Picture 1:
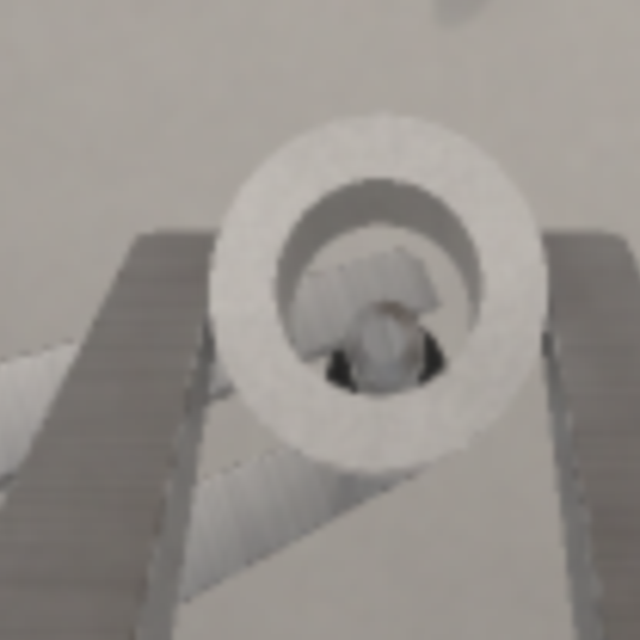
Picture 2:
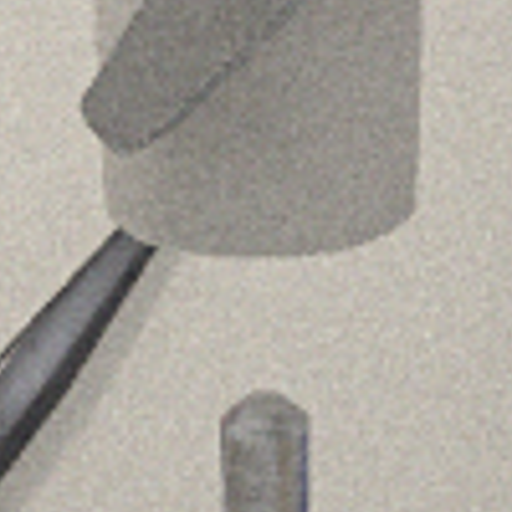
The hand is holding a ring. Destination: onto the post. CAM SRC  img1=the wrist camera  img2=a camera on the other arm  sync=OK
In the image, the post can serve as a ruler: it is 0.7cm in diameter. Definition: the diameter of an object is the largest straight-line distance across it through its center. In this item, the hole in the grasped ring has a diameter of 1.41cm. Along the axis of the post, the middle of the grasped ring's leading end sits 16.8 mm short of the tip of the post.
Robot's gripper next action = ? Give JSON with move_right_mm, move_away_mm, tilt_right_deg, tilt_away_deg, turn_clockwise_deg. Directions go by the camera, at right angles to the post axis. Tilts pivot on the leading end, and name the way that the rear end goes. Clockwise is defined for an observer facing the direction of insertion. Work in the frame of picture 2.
{"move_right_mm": 0.1, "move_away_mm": 0.1, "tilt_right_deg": 0, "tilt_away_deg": 0, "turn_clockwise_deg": 0}
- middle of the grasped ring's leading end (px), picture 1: (381, 317)
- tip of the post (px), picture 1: (384, 339)
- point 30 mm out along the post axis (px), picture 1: (381, 298)
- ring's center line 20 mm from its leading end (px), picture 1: (378, 284)
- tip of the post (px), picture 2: (264, 402)
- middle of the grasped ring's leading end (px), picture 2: (261, 200)
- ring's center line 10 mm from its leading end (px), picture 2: (259, 69)
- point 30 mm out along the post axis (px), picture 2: (261, 25)
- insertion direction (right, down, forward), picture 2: [0.00, 0.94, 0.33]
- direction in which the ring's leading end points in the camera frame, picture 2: [0.00, 0.94, 0.33]
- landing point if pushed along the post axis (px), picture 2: (263, 403)
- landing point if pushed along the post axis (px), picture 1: (383, 338)
